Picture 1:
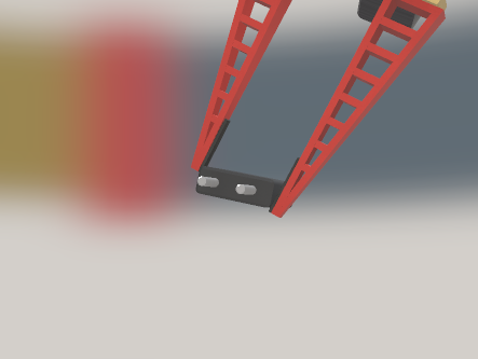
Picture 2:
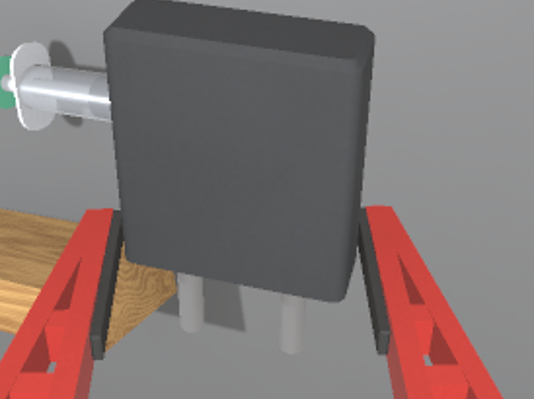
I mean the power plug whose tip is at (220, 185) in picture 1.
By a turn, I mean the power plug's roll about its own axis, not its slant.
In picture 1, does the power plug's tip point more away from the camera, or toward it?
Toward
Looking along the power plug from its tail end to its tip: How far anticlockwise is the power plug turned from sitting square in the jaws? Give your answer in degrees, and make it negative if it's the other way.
-17
